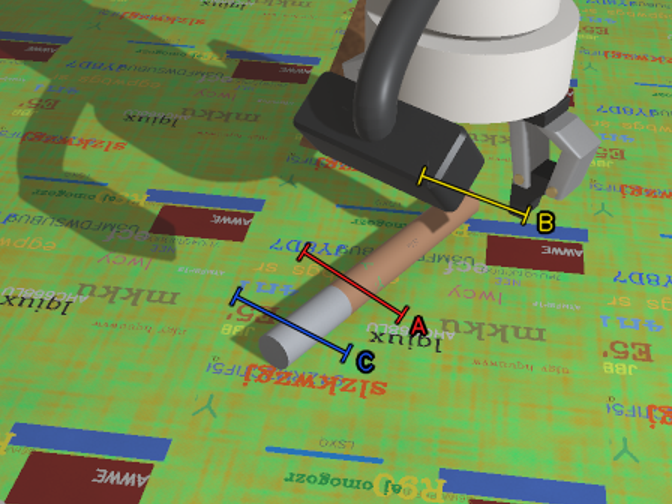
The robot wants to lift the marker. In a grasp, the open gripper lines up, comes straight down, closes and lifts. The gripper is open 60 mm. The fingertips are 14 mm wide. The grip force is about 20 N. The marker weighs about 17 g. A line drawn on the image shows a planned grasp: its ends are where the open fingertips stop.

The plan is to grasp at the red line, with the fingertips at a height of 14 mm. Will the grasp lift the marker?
No
